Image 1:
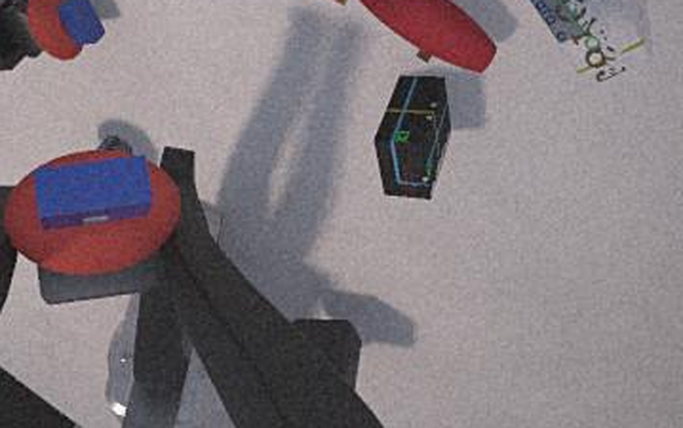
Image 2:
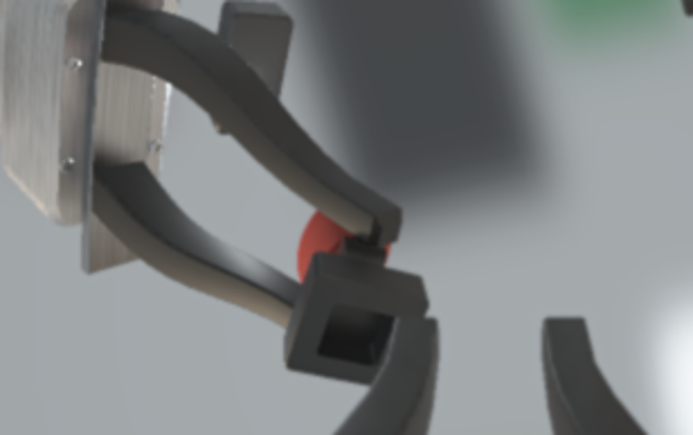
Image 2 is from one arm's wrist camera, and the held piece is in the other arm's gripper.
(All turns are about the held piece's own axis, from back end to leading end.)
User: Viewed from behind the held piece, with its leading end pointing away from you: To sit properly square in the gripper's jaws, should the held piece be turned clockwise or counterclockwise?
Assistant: clockwise
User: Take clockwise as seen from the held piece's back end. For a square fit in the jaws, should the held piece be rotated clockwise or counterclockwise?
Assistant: clockwise
